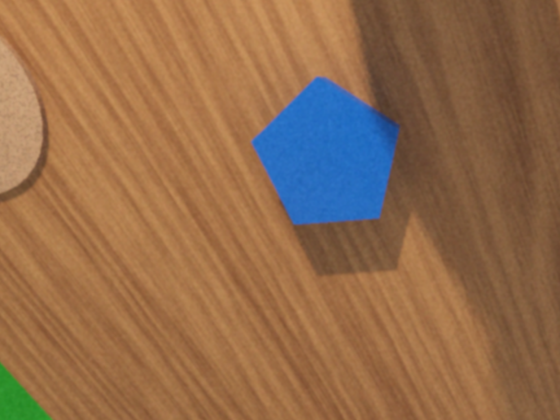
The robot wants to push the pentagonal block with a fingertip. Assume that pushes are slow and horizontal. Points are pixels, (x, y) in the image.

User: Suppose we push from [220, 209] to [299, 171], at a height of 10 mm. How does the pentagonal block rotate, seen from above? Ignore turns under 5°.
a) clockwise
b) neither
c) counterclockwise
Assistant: b

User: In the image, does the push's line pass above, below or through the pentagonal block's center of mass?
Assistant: Through it

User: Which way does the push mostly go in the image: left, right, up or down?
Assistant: right
